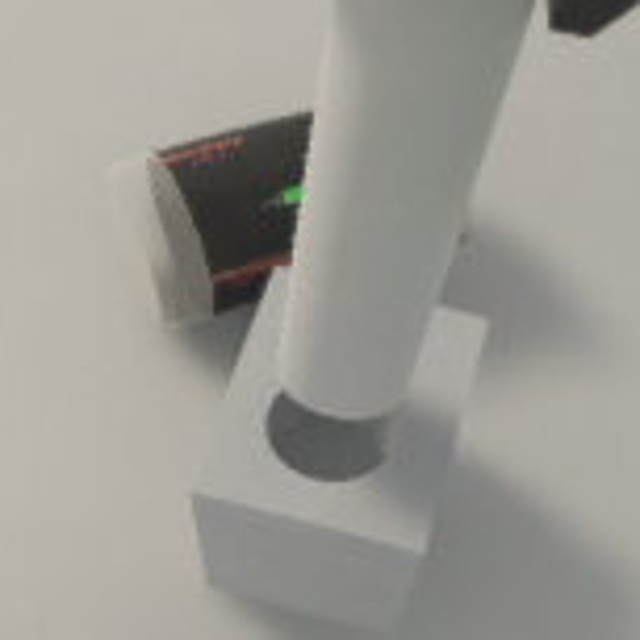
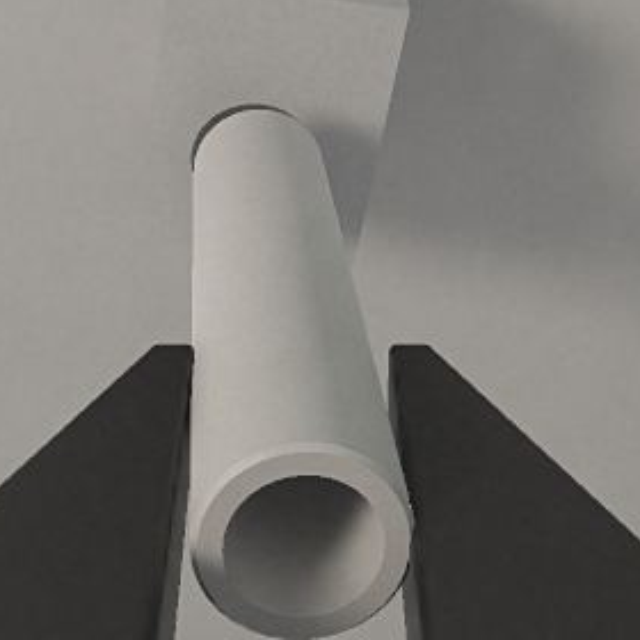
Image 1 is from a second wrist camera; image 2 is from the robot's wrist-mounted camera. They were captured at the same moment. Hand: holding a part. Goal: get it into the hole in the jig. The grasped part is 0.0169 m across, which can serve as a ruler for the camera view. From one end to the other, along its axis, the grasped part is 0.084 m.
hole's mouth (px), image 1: (330, 426)
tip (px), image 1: (343, 370)
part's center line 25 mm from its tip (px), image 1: (377, 229)
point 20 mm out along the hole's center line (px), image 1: (340, 347)
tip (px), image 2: (258, 171)
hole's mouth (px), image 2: (254, 160)
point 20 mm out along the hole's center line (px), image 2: (250, 238)
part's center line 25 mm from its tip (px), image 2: (267, 244)
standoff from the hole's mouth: 9 mm
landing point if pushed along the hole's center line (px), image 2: (260, 137)
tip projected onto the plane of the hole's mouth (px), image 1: (339, 405)

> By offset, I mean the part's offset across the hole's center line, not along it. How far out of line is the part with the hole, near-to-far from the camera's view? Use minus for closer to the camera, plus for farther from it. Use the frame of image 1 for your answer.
+4 mm

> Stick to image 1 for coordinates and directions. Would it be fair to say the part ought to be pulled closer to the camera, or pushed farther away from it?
pulled

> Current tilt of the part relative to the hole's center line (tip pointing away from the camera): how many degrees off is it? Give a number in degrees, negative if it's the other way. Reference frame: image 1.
-10

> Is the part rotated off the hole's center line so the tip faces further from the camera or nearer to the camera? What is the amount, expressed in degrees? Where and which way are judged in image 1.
nearer, 10 degrees

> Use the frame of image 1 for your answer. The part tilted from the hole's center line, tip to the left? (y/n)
yes

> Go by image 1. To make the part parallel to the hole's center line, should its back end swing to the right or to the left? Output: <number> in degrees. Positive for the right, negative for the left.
-4

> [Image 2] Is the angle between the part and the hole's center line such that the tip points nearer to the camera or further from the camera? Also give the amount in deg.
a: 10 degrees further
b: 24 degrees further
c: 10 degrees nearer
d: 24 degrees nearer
a

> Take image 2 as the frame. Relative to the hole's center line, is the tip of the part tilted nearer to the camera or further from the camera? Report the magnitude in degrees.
further, 10 degrees

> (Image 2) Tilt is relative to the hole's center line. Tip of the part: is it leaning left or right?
Left.
